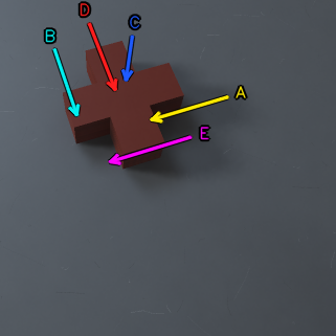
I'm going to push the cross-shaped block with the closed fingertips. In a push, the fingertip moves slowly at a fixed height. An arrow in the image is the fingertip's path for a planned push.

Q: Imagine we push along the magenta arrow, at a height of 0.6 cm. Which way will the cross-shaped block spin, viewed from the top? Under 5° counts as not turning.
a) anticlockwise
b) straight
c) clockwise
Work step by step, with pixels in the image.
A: The push goes from (190, 137) to (110, 161).
In the image, it goes mostly left.
The center of mass is at (122, 103). Projected to the push's height, it's at (122, 108).
The push's line passes below the center of mass.
Pushing left, below the center of mass, turns it clockwise.
Answer: c
